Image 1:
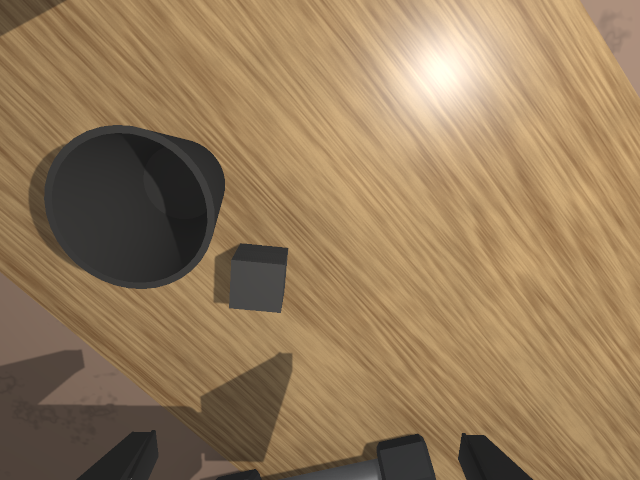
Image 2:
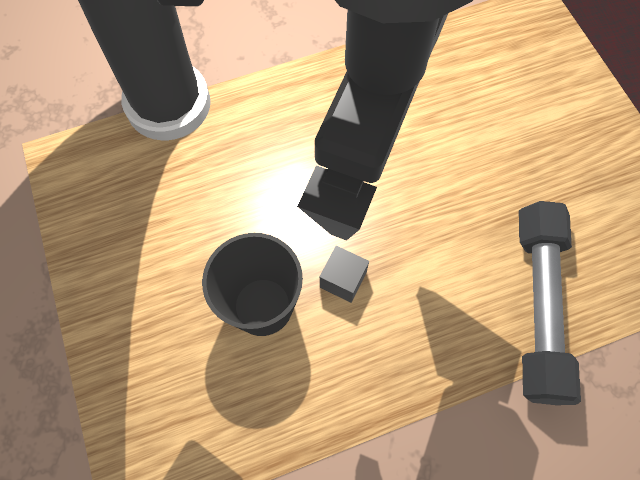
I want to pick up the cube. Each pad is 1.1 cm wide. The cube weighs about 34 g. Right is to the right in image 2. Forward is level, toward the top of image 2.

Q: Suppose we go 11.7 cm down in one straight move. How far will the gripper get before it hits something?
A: All the way
